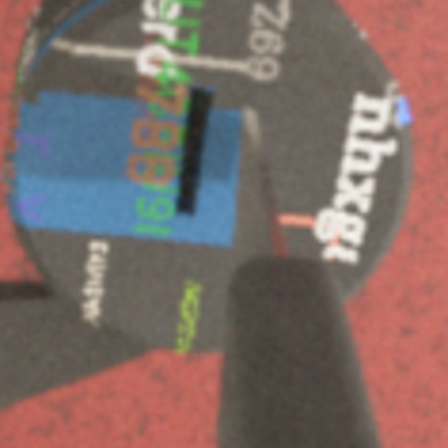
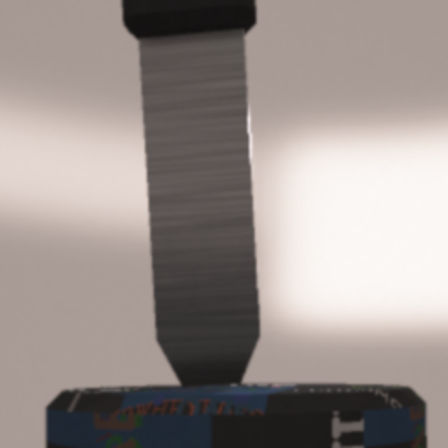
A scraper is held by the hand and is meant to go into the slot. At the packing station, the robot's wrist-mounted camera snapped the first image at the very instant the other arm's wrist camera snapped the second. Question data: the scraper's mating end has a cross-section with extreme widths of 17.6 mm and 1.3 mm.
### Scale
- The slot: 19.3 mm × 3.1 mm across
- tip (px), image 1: (241, 152)
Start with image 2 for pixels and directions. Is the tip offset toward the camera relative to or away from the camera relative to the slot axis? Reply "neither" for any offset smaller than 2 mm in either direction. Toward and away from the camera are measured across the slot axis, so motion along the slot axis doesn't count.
away
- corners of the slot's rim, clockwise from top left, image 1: (191, 87), (213, 89), (194, 216), (173, 214)
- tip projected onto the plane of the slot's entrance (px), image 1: (240, 151)
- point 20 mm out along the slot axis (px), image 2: (206, 262)
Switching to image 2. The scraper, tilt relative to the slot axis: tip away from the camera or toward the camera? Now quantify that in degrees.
3° away
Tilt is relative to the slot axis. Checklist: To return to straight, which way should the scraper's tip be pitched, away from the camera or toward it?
The tip should be pitched 3° toward the camera.
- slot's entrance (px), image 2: (207, 388)
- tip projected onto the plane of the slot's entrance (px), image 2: (211, 387)
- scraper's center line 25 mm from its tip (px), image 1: (253, 220)
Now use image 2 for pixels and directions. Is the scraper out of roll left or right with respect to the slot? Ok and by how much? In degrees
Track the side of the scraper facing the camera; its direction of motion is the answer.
4° right
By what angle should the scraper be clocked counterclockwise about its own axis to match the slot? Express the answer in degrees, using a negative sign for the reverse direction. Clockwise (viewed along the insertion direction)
-4
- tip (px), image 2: (211, 385)
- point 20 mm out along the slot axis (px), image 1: (206, 212)
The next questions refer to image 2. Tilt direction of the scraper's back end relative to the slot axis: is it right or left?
left
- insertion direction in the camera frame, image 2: [0.01, 1.00, -0.03]
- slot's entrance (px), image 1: (193, 153)
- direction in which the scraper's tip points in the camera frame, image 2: [0.06, 1.00, 0.03]
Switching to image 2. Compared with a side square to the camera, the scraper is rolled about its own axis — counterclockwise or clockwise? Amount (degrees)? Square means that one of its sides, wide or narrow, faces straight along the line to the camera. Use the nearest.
10° clockwise
